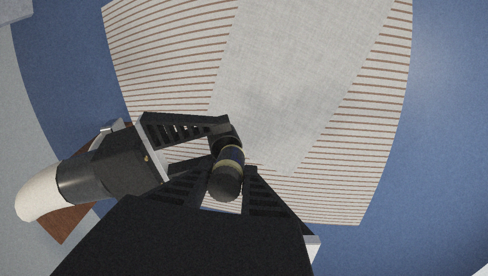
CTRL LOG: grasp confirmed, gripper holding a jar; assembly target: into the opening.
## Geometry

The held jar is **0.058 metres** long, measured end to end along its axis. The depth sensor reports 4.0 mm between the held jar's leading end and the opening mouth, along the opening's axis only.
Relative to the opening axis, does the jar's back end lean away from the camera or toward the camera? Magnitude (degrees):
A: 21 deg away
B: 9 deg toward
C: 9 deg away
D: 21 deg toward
D
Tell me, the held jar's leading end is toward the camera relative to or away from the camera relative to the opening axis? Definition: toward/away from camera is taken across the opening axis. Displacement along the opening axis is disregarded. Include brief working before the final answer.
Leading end at [232, 155], opening at [226, 149]
Gap along the axis ≈ 4.0 mm
Pushed straight in, it lands at [231, 153]
Its miss has a component of 5.3 px away from the camera
Scale that way ≈ 0.89 px/mm
Offset = 5.3 / 0.89 = 6.0 mm
So: Away
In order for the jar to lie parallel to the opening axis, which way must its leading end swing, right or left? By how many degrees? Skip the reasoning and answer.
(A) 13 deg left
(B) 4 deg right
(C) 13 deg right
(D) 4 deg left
A
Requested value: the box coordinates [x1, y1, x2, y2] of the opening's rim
[211, 136, 241, 161]
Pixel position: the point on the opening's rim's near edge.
[222, 137]
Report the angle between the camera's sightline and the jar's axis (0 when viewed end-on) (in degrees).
21 deg
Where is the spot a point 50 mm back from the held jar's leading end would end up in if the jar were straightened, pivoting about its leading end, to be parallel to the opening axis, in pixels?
[248, 197]
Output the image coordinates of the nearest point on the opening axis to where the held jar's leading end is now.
[227, 152]
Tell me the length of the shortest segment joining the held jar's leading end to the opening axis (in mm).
6.6 mm
